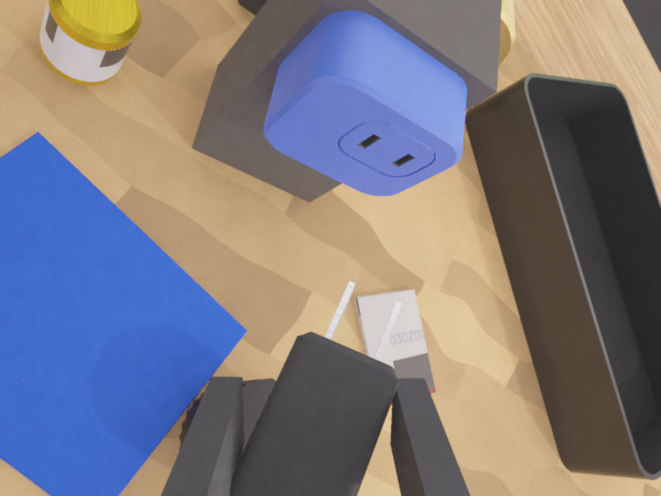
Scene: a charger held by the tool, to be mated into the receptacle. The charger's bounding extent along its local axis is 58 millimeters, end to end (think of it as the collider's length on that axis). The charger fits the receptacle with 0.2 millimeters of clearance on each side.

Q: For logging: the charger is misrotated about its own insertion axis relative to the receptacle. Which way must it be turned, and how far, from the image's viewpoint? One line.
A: clockwise 32 degrees

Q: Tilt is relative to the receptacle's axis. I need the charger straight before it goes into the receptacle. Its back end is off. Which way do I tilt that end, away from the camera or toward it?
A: Away from the camera.

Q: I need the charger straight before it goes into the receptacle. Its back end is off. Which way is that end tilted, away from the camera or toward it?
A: Toward the camera.

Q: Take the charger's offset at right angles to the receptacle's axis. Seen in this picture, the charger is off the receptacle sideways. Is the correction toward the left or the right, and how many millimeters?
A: Toward the left, 2.4 mm

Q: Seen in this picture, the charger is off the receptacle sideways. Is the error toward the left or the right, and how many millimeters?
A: Toward the right, 2.4 mm

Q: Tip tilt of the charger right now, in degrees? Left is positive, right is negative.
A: -14°
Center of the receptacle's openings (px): (386, 151)
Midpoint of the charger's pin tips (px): (374, 294)
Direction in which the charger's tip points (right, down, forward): [0.39, -0.83, 0.39]
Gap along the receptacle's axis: 43.2 mm
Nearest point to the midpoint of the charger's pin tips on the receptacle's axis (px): (365, 292)
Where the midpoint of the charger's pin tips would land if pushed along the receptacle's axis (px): (394, 153)
